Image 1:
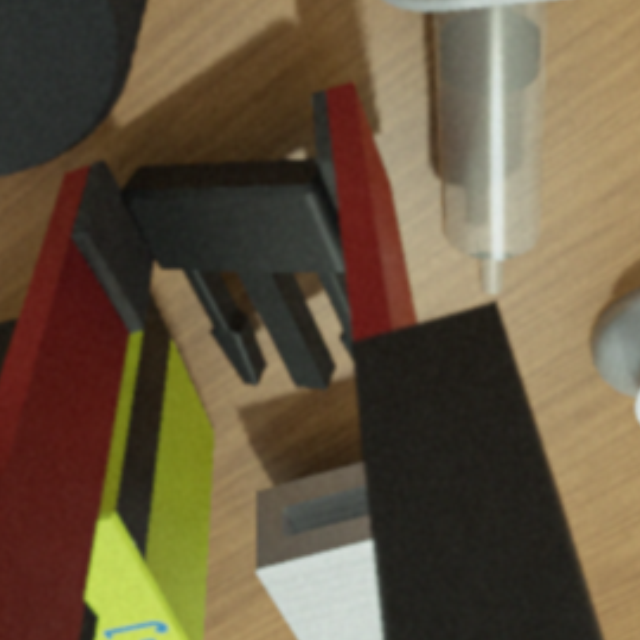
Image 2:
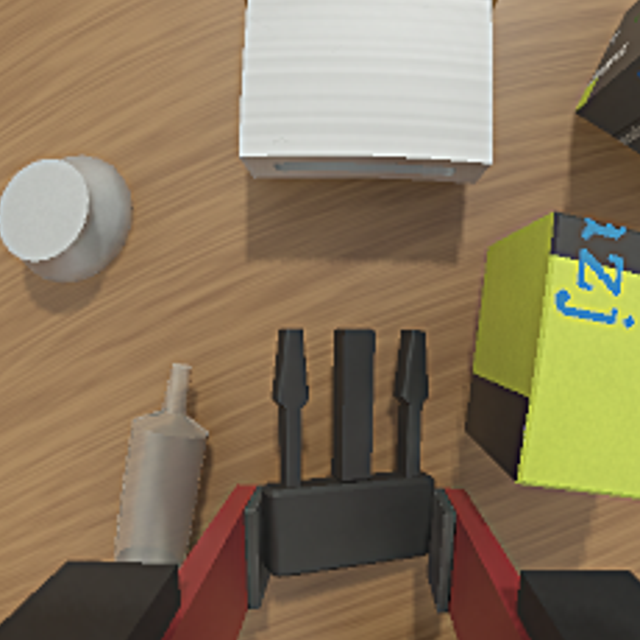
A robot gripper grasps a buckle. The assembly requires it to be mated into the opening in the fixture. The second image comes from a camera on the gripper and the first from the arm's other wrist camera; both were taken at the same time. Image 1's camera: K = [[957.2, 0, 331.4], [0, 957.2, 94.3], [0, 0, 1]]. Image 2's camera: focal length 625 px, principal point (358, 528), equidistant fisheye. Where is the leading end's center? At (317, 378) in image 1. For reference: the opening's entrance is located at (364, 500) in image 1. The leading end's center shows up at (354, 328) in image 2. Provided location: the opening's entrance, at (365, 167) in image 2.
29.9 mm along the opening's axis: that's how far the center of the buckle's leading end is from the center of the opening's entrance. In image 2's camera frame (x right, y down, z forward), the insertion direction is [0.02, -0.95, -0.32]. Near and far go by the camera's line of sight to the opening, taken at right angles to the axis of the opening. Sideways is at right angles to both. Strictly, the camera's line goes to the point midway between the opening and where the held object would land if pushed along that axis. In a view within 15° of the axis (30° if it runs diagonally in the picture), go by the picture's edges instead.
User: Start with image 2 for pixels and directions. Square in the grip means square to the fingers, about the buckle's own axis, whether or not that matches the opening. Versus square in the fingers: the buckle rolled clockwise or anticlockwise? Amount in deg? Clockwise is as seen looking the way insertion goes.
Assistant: 24° clockwise

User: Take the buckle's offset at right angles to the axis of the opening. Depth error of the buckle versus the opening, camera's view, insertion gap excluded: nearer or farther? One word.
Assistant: farther

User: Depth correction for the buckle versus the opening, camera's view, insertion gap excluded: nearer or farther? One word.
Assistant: nearer

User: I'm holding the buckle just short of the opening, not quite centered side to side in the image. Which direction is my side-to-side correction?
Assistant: Rightward.

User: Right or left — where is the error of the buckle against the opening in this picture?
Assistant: Left

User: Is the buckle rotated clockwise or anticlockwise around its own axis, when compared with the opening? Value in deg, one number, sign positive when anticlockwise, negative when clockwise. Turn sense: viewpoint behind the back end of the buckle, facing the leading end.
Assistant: -24

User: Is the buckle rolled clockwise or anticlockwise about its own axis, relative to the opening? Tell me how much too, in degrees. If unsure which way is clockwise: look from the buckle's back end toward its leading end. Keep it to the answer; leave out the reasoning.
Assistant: 24° clockwise

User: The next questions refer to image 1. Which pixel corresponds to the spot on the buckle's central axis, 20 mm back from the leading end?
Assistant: (277, 296)

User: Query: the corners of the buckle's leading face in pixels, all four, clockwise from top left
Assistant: (253, 362), (395, 372), (387, 396), (242, 384)

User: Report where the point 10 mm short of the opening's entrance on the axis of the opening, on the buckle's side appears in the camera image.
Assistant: (347, 467)

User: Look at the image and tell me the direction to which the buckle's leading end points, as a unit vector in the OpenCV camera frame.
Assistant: [0.31, 0.81, 0.50]

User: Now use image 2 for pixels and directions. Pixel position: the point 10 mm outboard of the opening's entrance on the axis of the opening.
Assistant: (363, 220)

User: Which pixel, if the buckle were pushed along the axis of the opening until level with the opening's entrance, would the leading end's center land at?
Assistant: (358, 171)

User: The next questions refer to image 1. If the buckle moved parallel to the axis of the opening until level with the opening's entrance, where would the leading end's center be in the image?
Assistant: (368, 484)

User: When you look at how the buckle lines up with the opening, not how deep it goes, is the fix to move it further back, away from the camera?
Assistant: No

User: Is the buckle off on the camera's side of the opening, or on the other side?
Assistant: the other side

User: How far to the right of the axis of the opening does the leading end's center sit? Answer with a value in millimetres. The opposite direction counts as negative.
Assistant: 2.1
